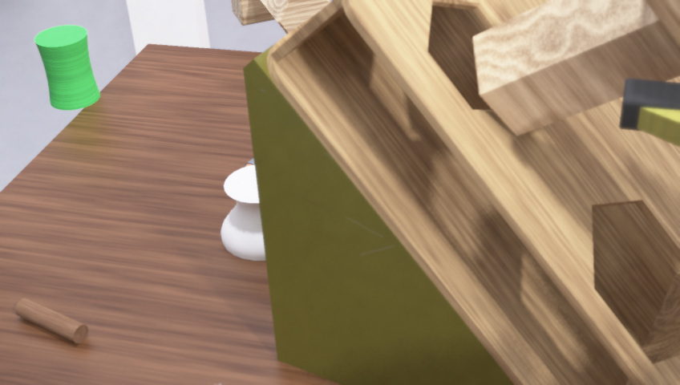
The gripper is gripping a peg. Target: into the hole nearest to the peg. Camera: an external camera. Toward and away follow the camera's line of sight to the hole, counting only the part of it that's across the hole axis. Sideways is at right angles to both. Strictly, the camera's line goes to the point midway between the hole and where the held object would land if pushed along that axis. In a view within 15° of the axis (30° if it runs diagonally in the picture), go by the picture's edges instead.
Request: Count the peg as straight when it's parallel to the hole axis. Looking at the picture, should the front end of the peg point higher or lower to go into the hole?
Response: lower

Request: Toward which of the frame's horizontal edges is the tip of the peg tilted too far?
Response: Toward the top edge

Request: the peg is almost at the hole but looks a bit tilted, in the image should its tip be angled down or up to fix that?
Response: its tip should be angled down.

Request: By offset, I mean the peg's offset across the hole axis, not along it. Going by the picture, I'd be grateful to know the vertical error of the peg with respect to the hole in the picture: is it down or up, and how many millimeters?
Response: Down, 11 mm

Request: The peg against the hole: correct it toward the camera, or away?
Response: toward the camera

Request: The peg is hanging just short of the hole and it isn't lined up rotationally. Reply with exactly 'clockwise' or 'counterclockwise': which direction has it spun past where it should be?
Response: counterclockwise

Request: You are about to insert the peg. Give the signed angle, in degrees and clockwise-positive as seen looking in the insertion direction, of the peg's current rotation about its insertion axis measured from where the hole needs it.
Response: -19°

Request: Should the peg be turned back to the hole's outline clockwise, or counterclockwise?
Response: clockwise
